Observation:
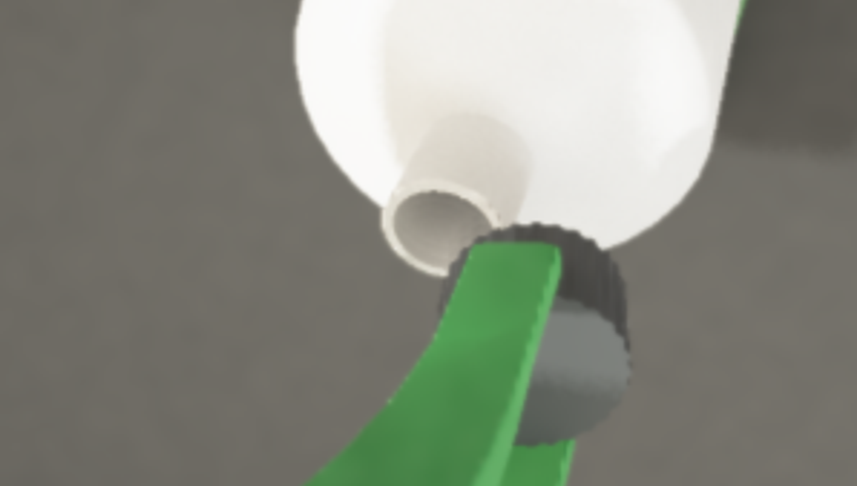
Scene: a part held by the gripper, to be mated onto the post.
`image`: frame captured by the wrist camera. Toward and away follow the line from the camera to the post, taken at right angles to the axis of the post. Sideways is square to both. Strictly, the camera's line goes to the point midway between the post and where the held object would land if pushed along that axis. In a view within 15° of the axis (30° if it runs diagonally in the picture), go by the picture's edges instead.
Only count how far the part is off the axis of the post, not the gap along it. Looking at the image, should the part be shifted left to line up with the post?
Yes
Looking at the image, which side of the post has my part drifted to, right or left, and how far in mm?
Right, 13 mm
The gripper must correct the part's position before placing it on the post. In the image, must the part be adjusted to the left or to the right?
To the left
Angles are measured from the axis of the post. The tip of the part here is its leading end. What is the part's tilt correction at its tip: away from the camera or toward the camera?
The tip needs 9° toward the camera.
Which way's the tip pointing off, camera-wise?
Away from the camera.
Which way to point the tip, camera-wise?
Toward the camera.
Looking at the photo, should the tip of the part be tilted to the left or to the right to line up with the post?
To the right.
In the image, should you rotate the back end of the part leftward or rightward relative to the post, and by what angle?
Leftward, 9°
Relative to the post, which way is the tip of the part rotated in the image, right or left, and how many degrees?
Left, 9 degrees
